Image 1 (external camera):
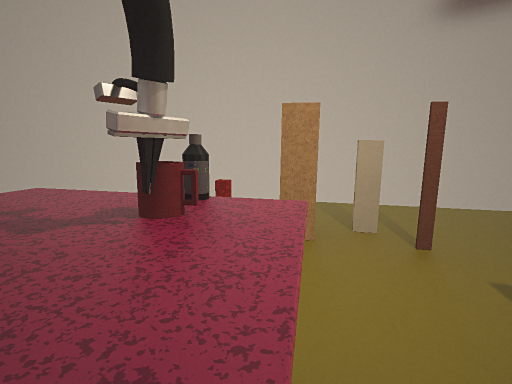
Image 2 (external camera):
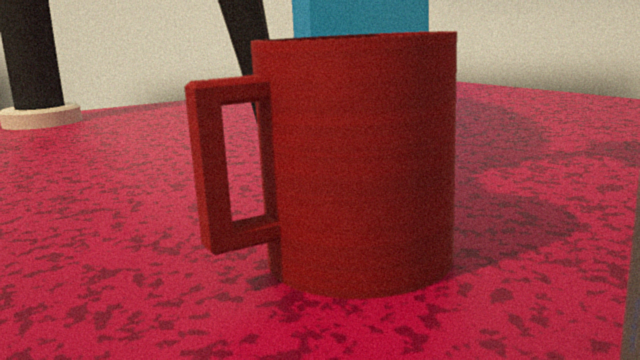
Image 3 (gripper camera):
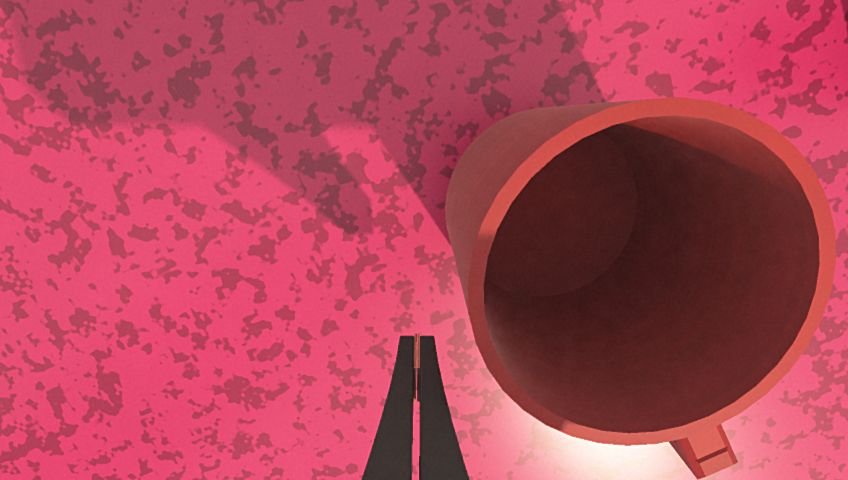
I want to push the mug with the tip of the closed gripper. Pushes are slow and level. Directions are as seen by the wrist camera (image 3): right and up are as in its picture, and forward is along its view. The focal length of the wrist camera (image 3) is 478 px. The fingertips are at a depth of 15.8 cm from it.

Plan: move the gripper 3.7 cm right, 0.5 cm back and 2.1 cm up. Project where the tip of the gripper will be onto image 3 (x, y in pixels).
(532, 288)

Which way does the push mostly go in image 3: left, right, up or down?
right

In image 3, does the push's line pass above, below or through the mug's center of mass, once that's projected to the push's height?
Through it

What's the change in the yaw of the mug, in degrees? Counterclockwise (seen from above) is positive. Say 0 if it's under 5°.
0

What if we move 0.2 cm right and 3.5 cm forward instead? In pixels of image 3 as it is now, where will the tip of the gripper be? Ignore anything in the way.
(423, 329)

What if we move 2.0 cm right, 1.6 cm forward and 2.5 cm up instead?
(471, 271)

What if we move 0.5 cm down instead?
(416, 364)
